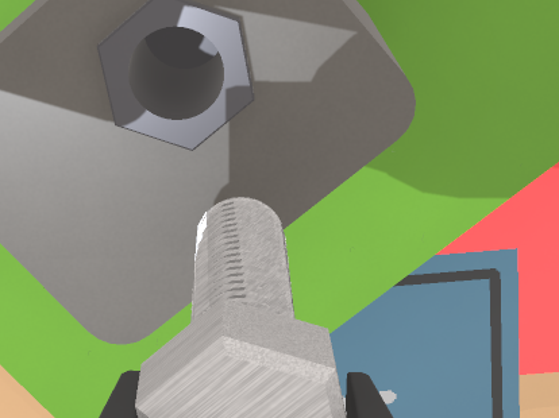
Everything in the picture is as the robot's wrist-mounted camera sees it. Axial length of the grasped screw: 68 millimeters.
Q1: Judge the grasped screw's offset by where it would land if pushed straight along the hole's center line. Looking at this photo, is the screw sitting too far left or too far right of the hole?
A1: It's sitting too far right.
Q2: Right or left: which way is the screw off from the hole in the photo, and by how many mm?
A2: Right, 13.0 mm
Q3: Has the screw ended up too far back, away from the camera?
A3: Yes
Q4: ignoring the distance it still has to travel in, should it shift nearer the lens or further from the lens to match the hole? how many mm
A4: nearer the lens, 27.3 mm
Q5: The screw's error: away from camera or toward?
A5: Away from the camera.
